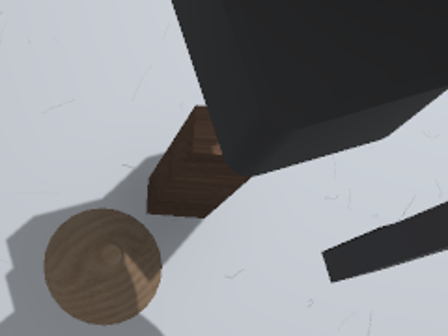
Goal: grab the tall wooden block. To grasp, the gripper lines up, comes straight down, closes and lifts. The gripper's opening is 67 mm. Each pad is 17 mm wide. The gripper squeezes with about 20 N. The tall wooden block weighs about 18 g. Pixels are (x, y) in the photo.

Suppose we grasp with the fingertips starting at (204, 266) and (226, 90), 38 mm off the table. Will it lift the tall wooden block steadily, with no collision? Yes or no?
Yes
